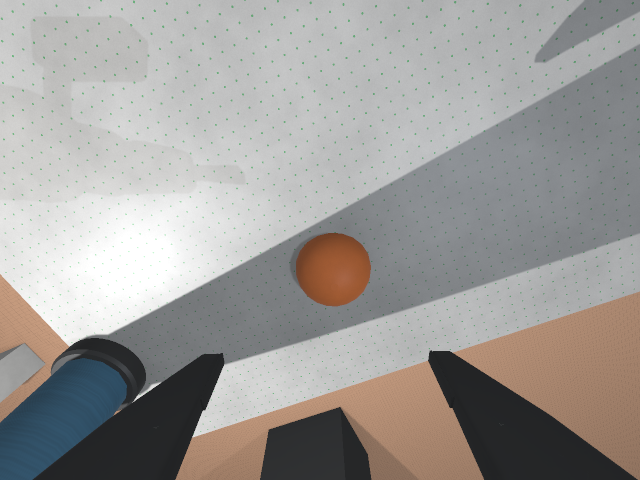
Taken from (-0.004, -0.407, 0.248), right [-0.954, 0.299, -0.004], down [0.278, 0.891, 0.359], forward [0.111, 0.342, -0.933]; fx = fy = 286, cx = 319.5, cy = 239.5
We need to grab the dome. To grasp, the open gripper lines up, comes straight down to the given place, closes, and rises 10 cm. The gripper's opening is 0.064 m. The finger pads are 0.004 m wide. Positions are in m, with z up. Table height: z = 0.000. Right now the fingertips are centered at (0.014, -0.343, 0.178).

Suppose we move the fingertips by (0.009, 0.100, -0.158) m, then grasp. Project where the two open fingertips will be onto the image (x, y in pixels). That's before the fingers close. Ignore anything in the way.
(311, 315) and (378, 314)

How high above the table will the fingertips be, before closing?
0.020 m

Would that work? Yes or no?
No

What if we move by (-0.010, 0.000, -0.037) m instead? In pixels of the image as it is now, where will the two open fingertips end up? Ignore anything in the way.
(272, 289) and (422, 286)

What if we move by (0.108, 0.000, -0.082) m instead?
(107, 300) and (209, 298)

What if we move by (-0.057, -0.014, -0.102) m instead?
(352, 193) and (458, 191)

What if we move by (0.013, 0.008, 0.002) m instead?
(194, 392) and (393, 390)

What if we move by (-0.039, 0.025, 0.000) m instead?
(365, 387) and (561, 385)

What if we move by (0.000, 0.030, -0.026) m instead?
(271, 365) and (419, 364)

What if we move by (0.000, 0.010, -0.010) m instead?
(243, 357) and (423, 355)

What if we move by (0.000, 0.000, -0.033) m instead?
(249, 299) and (401, 297)
